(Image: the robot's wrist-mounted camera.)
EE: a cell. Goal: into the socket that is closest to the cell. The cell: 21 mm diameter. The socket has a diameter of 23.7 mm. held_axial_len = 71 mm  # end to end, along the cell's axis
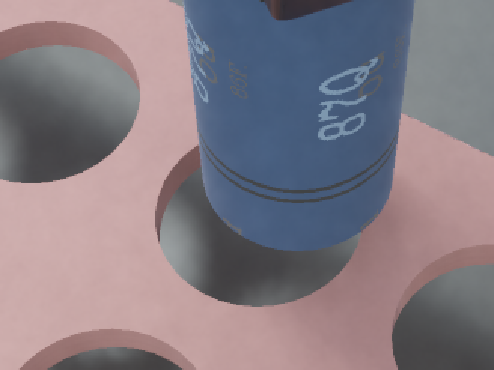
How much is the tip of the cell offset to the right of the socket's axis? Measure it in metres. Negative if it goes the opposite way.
0.0045
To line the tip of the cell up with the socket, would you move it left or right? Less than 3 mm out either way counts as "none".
Left
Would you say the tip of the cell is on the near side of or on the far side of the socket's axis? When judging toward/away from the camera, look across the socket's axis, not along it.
Far side
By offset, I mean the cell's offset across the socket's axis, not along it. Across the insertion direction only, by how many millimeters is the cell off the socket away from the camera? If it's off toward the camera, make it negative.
+2.1 mm
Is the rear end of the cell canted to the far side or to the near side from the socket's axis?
Far side
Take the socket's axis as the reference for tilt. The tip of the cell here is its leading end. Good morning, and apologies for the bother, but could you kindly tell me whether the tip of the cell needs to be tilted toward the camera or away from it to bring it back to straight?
Away
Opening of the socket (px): (259, 213)
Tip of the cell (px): (297, 171)
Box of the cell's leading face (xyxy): [203, 96, 392, 252]
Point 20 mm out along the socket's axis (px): (252, 110)
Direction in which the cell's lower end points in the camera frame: [0.00, 0.49, 0.87]
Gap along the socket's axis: 0.0052 m
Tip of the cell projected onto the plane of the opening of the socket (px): (298, 196)
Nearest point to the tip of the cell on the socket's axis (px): (257, 189)
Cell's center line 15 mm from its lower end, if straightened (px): (296, 90)
